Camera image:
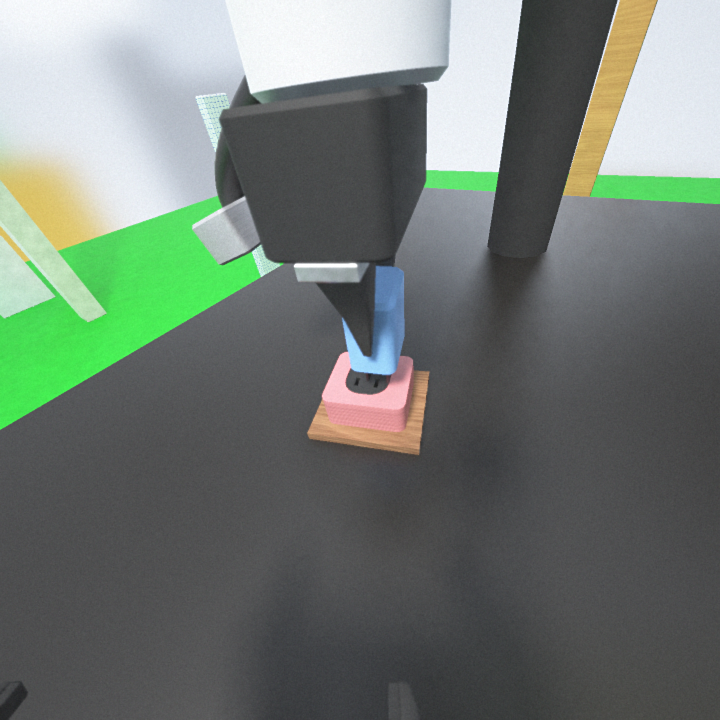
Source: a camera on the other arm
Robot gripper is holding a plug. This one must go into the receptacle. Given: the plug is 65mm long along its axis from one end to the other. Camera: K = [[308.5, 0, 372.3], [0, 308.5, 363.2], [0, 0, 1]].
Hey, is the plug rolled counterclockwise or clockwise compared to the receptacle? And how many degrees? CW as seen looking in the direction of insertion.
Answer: 0°
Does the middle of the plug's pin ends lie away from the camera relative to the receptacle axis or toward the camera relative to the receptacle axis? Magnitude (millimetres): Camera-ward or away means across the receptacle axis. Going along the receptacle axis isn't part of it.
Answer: Toward, 2.0 mm
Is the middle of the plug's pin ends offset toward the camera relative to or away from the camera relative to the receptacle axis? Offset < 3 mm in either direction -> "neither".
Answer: neither
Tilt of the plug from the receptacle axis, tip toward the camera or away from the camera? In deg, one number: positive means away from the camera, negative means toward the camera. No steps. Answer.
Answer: +3
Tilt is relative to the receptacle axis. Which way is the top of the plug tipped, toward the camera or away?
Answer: toward
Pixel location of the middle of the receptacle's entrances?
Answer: (368, 376)
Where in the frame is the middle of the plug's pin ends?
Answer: (380, 373)
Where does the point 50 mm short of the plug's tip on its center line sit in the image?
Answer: (375, 307)
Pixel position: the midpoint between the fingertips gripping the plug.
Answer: (377, 329)
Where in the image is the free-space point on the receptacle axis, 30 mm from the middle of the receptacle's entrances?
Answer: (363, 340)
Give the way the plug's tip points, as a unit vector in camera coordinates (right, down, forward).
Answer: [0.07, 0.70, 0.71]
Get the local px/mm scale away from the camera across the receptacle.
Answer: 1.1
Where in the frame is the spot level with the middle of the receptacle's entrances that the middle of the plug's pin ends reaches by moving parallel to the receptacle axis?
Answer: (380, 377)
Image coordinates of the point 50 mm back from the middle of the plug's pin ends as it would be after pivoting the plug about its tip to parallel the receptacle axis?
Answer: (373, 305)
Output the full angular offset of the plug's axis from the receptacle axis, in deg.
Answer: 3°
